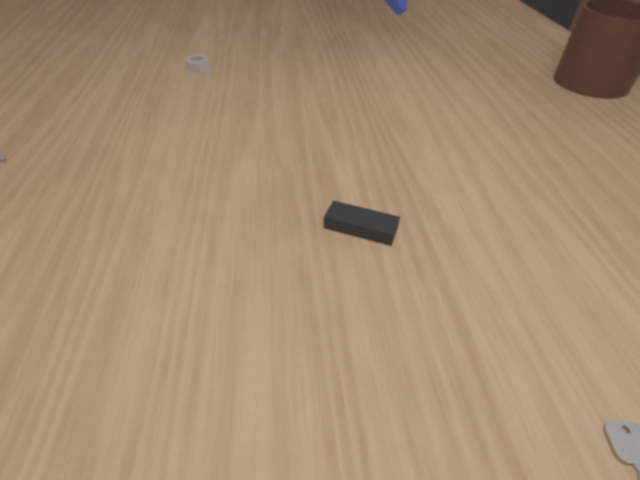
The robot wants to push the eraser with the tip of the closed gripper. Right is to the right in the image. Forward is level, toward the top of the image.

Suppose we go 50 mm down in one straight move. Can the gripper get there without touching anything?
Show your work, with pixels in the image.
Path of the gripper's tip: [402, 12] to [396, 51]
Height above the table: 47 mm to -3 mm
After 44 mm, a finger hits the table at [393, 48].
Answer: No.
